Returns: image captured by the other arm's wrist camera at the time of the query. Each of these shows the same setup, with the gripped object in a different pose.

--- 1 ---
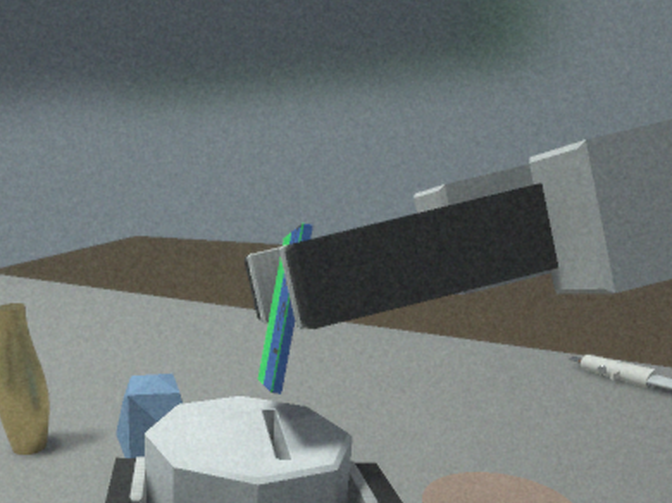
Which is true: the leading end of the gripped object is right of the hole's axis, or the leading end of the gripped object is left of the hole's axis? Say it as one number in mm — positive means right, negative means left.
-2

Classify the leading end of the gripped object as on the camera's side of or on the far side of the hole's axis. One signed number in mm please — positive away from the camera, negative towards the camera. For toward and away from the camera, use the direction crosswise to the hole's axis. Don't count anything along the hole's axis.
4

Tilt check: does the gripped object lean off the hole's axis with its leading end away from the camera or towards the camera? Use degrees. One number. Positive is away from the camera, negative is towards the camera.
-15

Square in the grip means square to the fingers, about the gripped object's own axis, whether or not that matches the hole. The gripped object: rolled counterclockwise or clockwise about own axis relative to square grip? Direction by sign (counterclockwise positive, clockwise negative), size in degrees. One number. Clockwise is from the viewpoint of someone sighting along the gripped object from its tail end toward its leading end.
-8
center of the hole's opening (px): (275, 431)
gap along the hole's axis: 8 mm

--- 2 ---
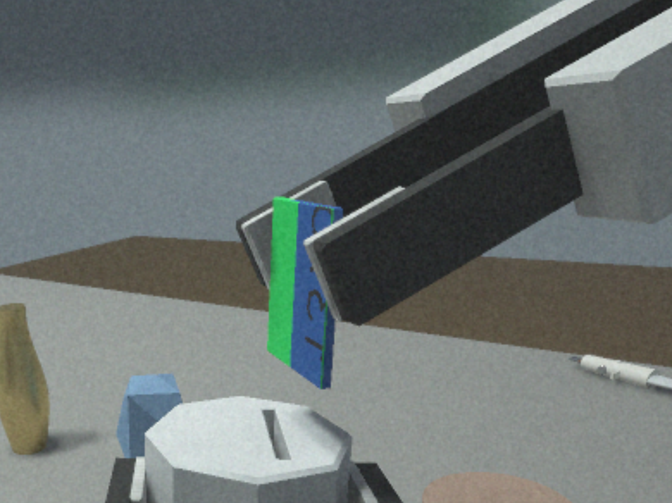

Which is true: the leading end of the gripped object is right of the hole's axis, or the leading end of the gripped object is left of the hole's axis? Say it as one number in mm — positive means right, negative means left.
3

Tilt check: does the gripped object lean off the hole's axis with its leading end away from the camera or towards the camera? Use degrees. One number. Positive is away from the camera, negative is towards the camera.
0

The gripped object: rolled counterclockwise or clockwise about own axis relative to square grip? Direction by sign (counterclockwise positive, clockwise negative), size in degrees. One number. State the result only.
-2
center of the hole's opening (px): (275, 431)
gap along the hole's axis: 13 mm

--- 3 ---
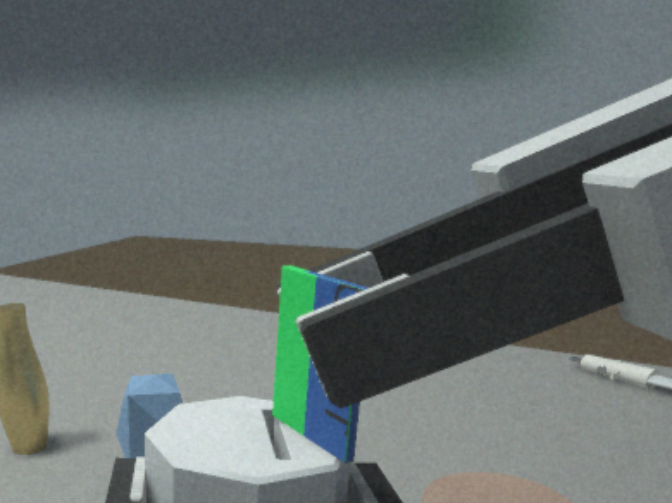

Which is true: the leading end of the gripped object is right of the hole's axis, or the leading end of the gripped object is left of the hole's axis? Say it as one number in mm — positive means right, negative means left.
7

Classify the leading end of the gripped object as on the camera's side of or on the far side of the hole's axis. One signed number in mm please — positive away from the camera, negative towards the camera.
-2

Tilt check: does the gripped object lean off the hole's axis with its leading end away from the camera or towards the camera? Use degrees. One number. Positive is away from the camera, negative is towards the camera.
-1

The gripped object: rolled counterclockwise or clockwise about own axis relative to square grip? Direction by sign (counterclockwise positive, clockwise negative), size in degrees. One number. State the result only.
25
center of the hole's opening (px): (275, 431)
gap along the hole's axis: 0 mm

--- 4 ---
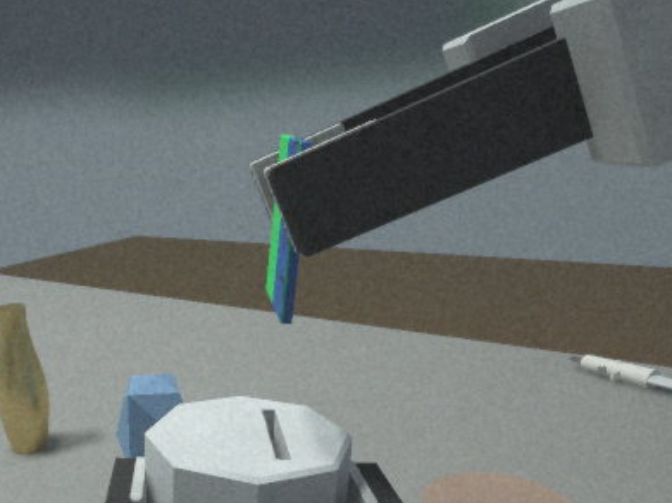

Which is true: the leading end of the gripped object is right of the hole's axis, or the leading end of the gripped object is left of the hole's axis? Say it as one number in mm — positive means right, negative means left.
-1

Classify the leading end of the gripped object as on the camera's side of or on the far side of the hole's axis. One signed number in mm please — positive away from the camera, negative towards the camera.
5

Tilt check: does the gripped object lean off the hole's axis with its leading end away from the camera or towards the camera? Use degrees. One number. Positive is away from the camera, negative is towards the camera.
3

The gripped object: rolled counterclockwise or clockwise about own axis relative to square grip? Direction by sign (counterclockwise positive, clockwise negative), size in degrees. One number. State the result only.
0
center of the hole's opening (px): (275, 431)
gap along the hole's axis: 25 mm

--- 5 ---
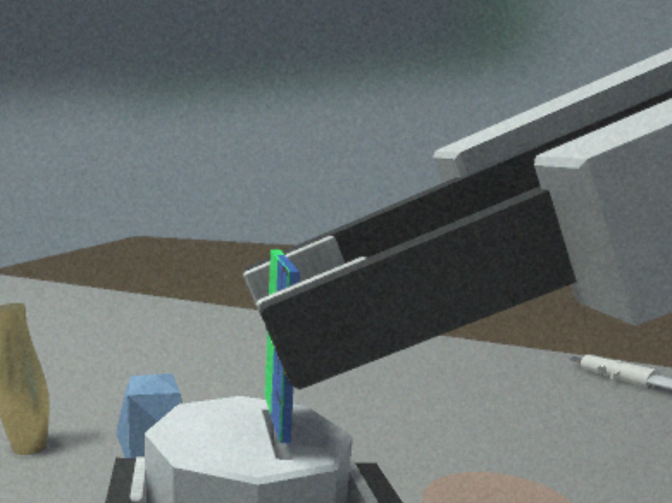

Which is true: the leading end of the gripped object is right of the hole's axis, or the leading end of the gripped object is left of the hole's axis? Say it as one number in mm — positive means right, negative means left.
0

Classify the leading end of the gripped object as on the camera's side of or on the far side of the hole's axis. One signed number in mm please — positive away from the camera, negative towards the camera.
0

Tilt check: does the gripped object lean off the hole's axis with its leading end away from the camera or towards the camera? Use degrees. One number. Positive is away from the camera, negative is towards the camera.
0

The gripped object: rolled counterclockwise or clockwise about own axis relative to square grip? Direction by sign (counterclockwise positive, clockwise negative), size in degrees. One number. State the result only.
0
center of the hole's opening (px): (275, 431)
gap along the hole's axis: 3 mm

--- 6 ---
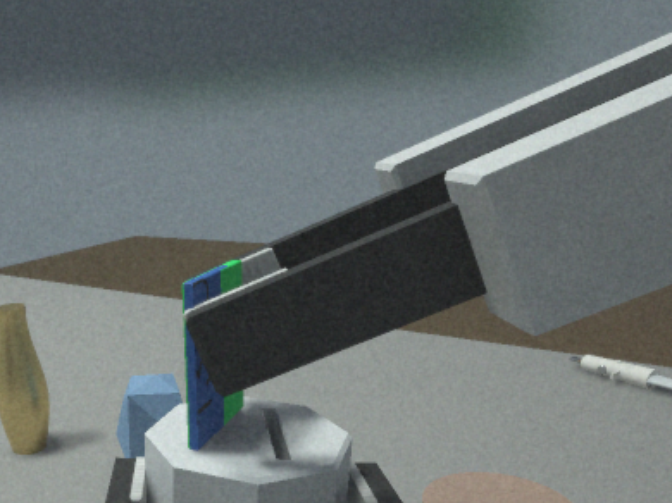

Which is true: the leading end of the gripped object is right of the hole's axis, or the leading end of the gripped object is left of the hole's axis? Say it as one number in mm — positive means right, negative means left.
-12

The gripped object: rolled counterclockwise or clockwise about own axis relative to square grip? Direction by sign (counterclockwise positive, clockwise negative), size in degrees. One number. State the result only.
-25
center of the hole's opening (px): (275, 431)
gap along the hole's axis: 1 mm

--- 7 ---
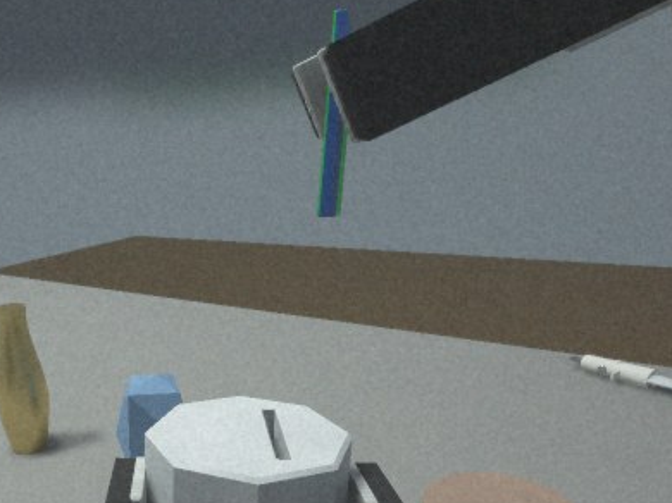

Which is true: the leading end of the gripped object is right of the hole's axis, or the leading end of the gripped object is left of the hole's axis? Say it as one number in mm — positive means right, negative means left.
8

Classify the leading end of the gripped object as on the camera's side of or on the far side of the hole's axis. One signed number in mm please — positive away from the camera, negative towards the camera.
0

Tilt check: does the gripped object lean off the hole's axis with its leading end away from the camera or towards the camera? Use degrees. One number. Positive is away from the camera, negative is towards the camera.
-5

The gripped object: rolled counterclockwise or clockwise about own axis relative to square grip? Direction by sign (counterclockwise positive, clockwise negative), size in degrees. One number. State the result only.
-17
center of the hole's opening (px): (275, 431)
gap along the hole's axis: 43 mm

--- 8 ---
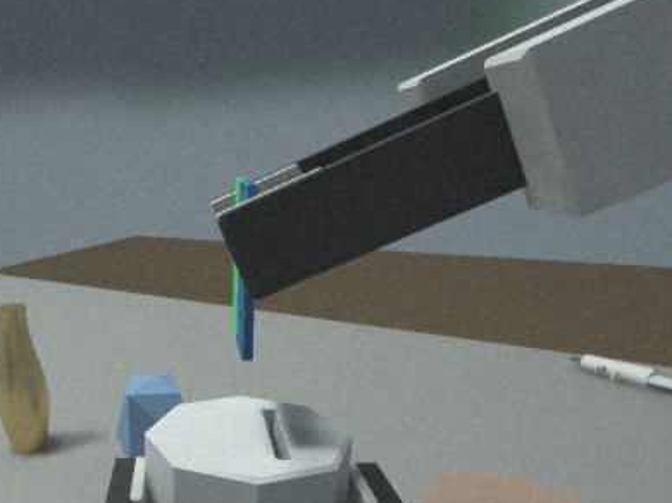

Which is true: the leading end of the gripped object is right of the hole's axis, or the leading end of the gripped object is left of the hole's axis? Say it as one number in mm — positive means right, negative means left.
-7

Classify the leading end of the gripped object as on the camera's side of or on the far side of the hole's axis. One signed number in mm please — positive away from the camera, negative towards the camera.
4

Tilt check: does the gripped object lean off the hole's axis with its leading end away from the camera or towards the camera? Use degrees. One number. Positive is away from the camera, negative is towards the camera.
-1

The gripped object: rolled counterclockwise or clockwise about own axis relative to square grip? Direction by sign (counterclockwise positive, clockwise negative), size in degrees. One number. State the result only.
0
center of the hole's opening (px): (275, 431)
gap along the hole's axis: 17 mm
